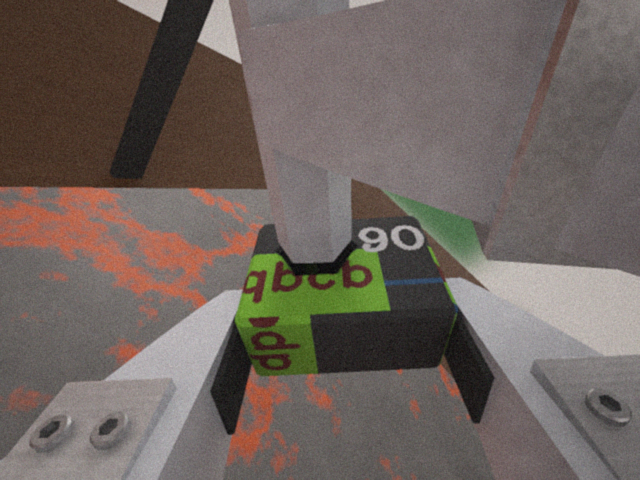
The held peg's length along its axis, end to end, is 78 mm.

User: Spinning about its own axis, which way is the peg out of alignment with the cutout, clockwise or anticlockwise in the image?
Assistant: It's out clockwise.
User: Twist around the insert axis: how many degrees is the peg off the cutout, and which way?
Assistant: 2.1°, clockwise
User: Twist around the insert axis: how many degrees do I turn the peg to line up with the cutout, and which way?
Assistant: 2.1°, counterclockwise
